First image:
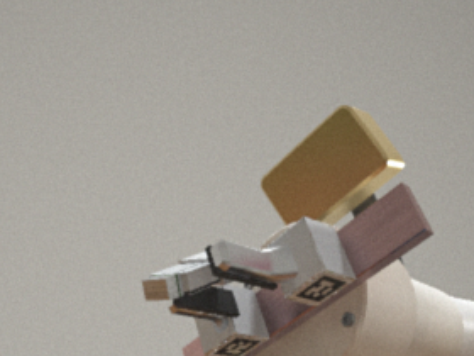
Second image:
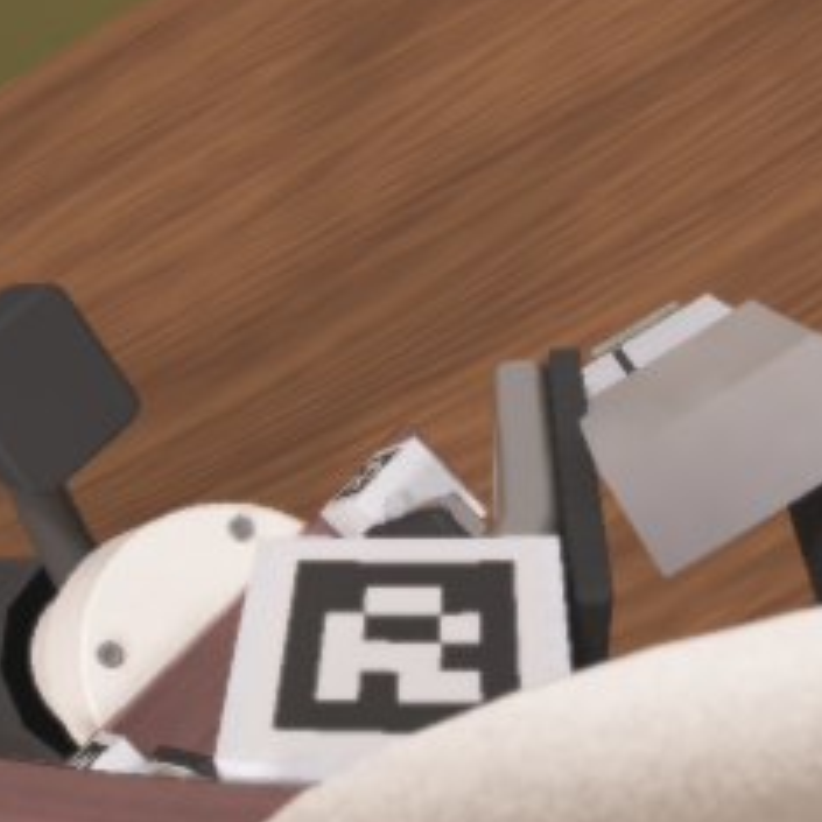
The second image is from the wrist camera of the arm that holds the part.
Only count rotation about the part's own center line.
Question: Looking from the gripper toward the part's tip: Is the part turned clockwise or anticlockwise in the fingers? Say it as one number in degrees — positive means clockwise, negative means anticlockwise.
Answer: -30

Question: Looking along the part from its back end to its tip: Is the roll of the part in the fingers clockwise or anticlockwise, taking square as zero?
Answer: Anticlockwise

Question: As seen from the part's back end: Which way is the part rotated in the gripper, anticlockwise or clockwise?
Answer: Anticlockwise
